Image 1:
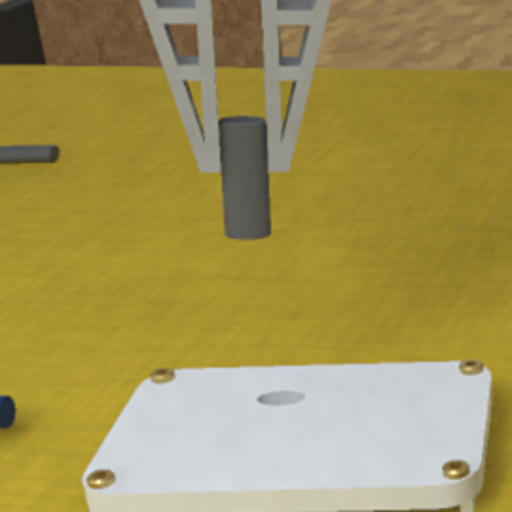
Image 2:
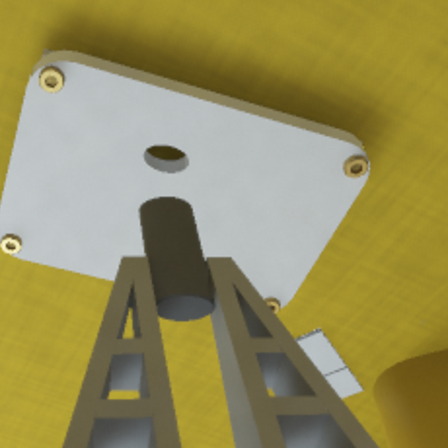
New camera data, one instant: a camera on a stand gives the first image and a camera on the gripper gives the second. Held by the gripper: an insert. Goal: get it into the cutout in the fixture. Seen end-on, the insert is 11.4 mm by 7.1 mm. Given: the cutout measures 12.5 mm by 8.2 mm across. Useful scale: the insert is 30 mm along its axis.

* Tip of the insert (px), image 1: (248, 235)
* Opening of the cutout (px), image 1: (281, 398)
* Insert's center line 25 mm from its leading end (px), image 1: (243, 139)
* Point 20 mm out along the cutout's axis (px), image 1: (271, 327)
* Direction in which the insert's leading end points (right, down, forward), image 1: [-0.06, 0.89, 0.45]
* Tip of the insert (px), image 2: (165, 209)
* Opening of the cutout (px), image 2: (166, 159)
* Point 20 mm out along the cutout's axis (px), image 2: (168, 202)
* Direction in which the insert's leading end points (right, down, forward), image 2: [-0.07, -0.68, 0.73]
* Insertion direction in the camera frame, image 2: [0.02, -0.67, 0.74]
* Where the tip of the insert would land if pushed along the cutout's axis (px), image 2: (161, 115)
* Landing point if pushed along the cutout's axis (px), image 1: (269, 378)
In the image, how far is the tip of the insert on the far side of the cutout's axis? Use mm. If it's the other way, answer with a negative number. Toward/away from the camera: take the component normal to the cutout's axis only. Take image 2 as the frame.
-12.7
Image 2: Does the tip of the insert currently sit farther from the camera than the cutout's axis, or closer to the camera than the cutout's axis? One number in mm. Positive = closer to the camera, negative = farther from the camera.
12.7
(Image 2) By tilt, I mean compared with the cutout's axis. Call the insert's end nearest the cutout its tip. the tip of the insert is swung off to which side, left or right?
left
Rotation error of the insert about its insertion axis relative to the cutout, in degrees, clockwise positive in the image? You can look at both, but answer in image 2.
-13
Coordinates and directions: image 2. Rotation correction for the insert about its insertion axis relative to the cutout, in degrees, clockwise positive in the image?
+13
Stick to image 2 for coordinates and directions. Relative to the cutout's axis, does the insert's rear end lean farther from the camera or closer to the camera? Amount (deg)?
Farther, 2°
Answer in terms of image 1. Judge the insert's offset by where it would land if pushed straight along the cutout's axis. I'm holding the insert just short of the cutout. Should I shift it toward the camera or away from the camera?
I should shift it toward the camera.
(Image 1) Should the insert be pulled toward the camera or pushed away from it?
pulled
